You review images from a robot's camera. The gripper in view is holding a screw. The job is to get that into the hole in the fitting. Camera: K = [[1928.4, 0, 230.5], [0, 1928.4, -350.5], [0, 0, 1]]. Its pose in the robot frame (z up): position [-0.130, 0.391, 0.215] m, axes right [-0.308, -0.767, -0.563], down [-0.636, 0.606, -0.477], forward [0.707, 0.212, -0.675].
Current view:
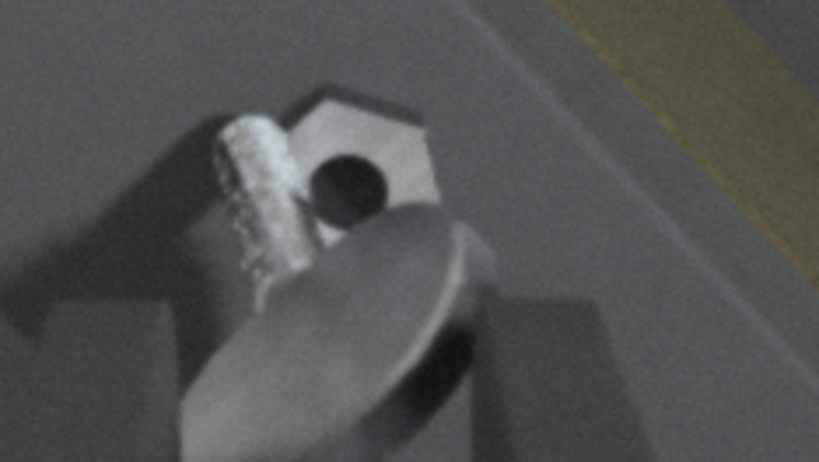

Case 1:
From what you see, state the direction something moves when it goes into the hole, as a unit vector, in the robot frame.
[0.80, 0.08, -0.60]
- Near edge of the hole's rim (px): [347, 153]
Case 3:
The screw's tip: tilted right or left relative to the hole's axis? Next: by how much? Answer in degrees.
Left, 9°
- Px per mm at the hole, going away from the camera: 17.8
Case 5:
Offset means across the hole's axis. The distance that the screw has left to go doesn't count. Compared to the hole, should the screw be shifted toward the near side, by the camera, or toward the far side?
Toward the far side, 2.5 mm.
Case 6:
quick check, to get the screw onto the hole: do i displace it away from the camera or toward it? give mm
away from the camera, 2.5 mm
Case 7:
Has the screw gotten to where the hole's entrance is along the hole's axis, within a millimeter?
Yes
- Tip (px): [250, 150]
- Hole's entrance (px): [347, 192]
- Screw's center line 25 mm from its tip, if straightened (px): [234, 422]
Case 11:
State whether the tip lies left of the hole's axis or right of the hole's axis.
Left
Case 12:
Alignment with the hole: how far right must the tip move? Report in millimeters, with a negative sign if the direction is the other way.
5.1
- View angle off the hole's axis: 26°
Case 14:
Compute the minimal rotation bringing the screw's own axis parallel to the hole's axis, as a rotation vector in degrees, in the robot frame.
[-5, 5, -6]
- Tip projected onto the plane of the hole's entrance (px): [250, 146]
